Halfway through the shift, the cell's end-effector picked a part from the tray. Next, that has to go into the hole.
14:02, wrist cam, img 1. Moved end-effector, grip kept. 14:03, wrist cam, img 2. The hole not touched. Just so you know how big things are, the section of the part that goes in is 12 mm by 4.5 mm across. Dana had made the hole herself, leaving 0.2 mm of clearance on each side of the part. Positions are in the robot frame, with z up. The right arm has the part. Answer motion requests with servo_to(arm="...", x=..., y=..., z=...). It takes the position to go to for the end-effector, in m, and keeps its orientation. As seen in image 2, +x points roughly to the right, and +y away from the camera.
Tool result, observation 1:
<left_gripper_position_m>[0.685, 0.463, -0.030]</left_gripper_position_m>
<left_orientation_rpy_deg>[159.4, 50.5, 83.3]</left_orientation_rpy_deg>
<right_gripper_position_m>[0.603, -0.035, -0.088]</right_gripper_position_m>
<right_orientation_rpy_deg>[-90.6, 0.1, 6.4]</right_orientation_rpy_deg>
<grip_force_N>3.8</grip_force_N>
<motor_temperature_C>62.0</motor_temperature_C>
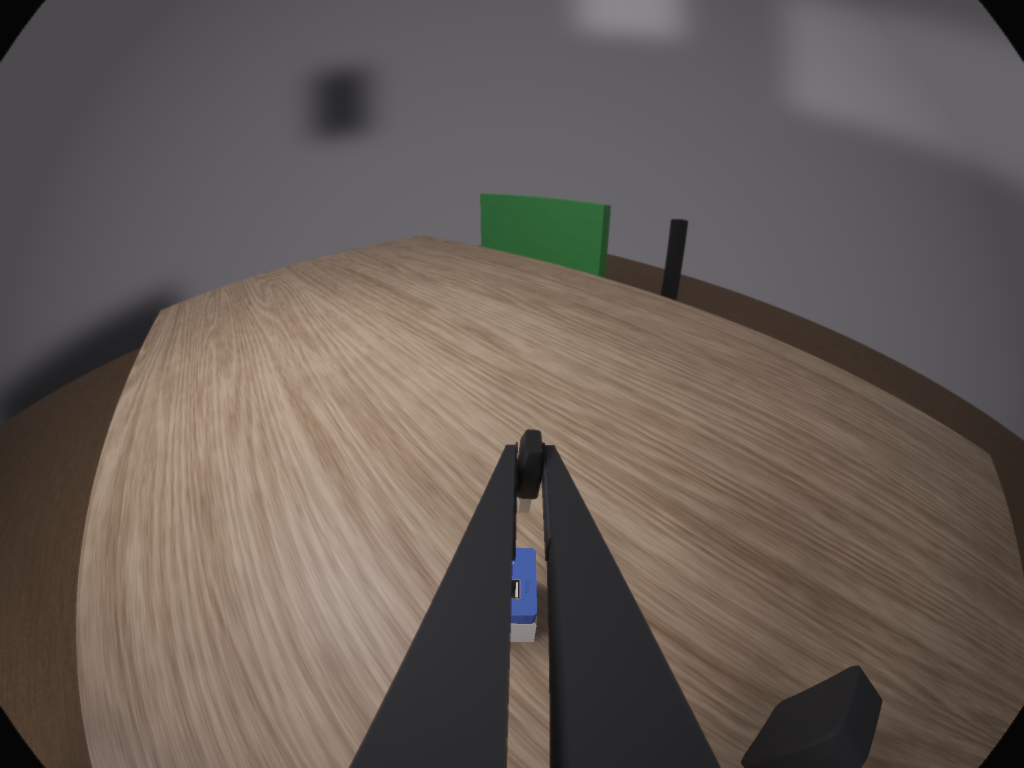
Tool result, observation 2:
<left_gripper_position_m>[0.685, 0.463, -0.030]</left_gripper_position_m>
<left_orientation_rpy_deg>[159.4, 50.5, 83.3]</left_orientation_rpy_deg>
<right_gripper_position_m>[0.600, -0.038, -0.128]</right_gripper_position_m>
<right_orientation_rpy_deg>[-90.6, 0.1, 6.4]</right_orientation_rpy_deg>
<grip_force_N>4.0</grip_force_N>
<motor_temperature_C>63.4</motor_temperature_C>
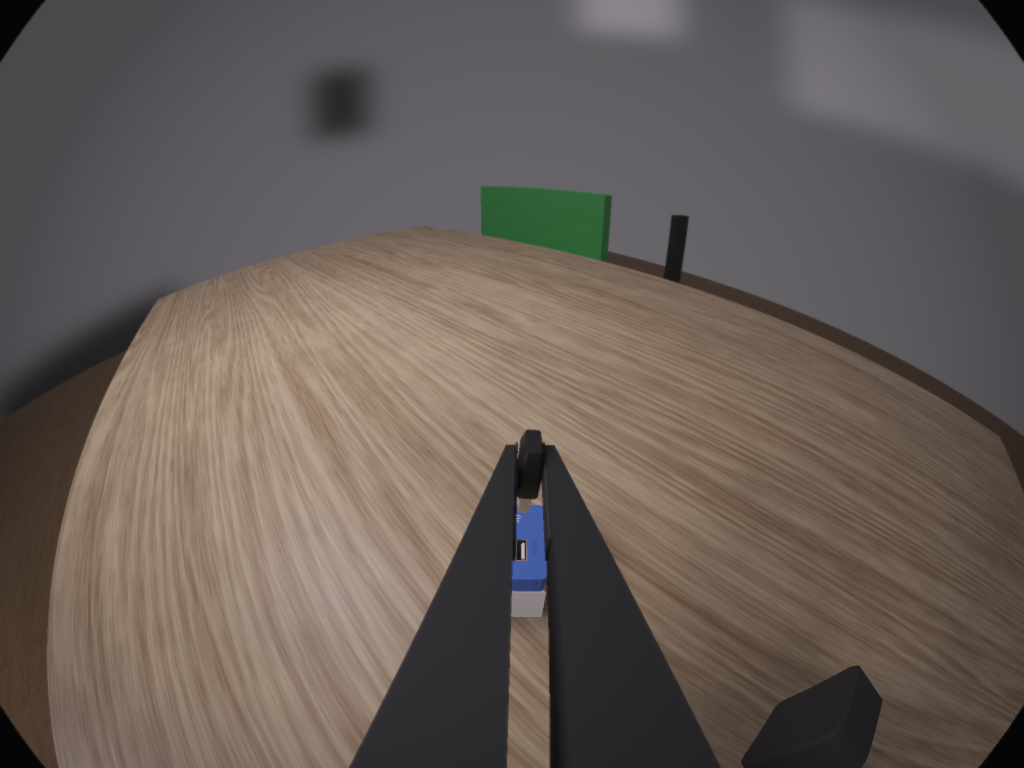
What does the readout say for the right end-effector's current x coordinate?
0.600
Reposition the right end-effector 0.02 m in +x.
servo_to(arm="right", x=0.620, y=-0.038, z=-0.128)
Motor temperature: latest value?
63.4 C
